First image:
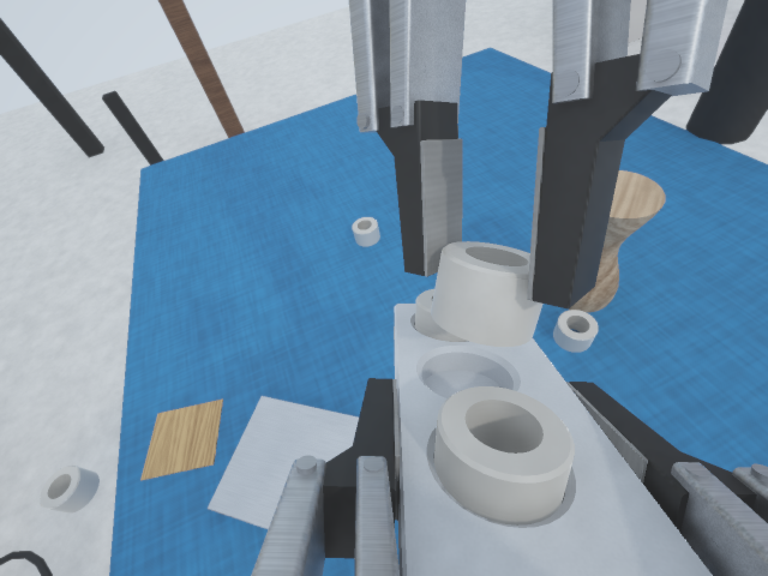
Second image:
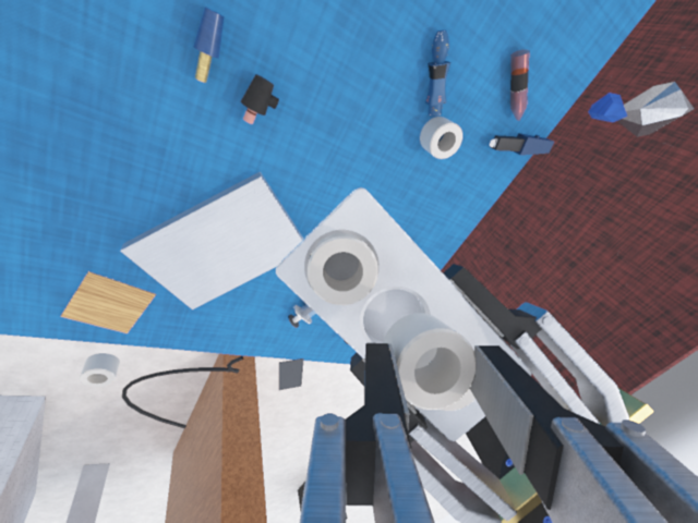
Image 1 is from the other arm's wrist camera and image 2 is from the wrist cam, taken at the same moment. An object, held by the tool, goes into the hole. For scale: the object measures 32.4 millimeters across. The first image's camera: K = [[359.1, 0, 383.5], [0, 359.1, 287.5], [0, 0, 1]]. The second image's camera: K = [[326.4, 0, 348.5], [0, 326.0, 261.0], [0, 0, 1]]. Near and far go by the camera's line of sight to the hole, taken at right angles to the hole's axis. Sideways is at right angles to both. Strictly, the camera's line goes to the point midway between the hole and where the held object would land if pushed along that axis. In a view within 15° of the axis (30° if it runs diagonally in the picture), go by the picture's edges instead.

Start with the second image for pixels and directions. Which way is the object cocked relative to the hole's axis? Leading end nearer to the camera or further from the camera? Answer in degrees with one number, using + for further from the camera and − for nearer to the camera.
0

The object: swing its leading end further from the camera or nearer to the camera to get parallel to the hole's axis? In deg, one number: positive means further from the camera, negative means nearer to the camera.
0

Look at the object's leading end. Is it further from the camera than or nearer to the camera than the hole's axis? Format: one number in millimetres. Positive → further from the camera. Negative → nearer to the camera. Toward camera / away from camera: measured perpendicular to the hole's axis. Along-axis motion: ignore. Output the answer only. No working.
5.8

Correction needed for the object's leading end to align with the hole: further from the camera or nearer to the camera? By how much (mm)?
5.8 mm nearer

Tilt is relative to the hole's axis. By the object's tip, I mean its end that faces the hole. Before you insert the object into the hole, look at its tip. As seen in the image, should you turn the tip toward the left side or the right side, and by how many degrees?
The right side, 6 degrees

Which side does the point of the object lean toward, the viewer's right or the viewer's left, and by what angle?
The viewer's left, 6°

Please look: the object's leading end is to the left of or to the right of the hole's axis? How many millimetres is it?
2.3 mm right

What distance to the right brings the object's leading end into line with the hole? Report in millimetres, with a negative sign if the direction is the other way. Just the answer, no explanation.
-2.3
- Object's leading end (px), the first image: (480, 319)
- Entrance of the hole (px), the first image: (467, 371)
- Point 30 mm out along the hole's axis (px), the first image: (475, 294)
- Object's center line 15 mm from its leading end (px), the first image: (491, 276)
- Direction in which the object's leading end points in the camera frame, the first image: [-0.11, 0.92, 0.38]
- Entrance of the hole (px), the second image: (395, 321)
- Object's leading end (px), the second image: (417, 348)
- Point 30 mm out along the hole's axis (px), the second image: (410, 347)
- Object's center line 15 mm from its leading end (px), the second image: (430, 363)
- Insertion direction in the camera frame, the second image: [-0.06, -0.18, 0.98]
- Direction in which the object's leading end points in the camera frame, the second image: [-0.15, -0.12, 0.98]
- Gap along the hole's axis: 23.7 mm
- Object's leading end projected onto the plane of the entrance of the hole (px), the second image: (404, 328)
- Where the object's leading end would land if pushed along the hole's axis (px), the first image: (473, 381)
